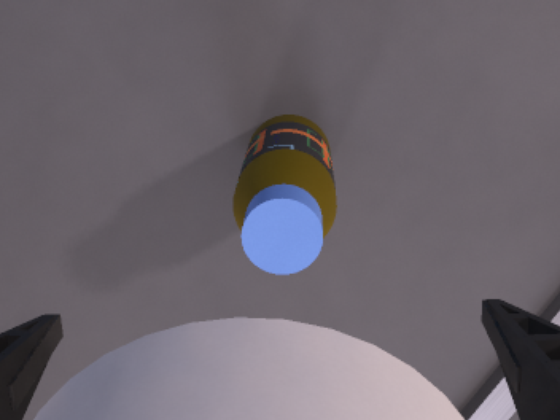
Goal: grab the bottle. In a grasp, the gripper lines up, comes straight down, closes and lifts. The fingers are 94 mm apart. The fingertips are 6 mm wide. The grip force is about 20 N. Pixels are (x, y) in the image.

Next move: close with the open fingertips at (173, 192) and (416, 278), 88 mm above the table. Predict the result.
It's held firmly, and lifts cleanly.
